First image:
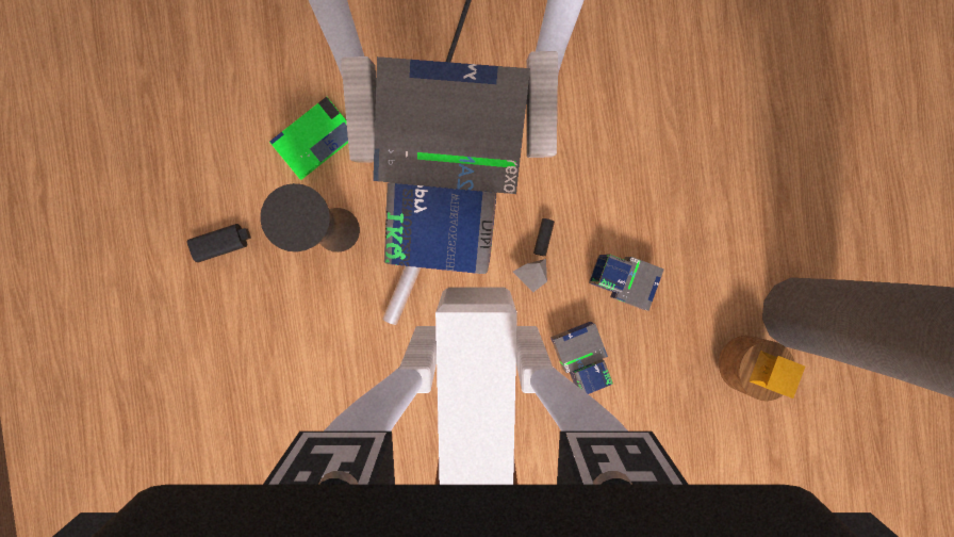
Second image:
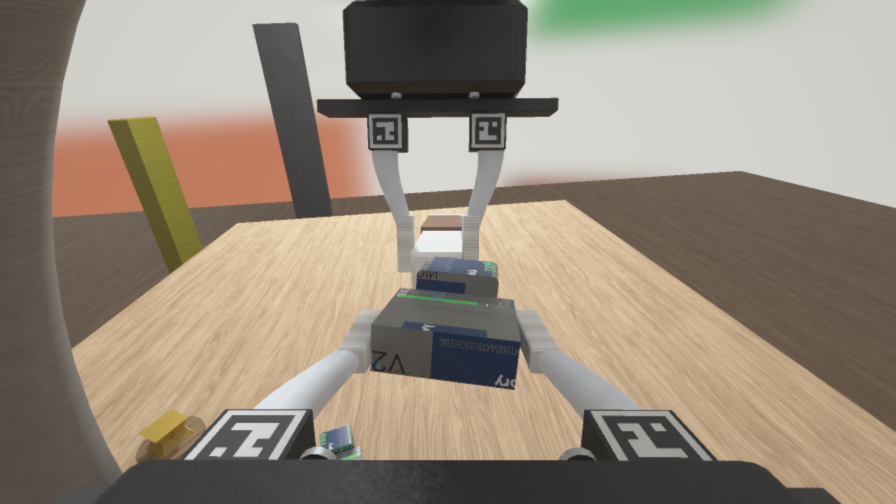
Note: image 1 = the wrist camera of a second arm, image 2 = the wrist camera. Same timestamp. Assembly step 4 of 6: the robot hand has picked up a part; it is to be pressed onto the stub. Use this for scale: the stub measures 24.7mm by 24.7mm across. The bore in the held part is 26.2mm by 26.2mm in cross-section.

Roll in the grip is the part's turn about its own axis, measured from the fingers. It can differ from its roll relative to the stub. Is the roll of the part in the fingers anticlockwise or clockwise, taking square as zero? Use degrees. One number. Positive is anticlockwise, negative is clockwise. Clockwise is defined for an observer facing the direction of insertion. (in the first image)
-4
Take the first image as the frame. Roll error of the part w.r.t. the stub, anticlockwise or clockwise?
Clockwise
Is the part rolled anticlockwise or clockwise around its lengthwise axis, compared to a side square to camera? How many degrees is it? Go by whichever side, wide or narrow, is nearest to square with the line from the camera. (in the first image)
Clockwise, 8°
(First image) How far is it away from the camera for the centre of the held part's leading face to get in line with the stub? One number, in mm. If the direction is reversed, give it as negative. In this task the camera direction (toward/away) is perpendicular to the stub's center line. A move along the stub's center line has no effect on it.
-4
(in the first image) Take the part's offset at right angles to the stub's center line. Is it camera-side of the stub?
No.
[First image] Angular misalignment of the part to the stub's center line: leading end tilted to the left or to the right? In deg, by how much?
Left, 5°
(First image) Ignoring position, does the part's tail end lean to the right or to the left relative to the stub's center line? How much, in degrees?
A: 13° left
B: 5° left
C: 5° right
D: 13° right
C
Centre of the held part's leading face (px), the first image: x=442, y=259
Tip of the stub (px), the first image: x=476, y=295
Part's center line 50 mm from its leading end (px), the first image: x=454, y=101
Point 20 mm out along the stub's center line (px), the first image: x=476, y=235
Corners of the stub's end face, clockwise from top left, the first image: x=447, y=287, x=505, y=287, x=509, y=304, x=442, y=304
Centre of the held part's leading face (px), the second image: x=460, y=292
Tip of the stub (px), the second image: x=436, y=277
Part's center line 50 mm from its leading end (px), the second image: x=446, y=343
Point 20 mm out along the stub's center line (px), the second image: x=433, y=291
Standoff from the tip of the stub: 11 mm
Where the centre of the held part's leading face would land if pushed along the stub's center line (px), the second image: x=460, y=284
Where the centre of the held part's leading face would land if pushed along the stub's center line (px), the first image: x=443, y=292
